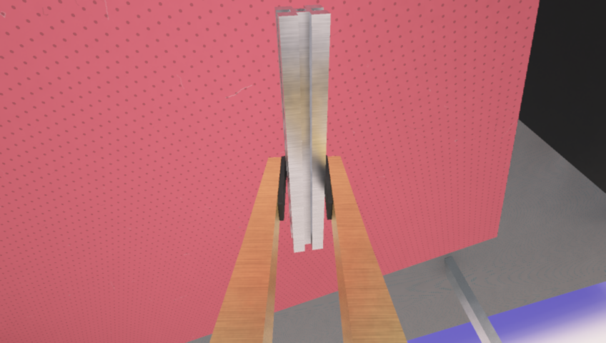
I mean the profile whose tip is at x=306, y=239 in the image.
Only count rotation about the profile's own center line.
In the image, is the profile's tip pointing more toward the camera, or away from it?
away
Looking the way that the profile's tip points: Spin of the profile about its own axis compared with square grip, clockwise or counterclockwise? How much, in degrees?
counterclockwise, 9 degrees
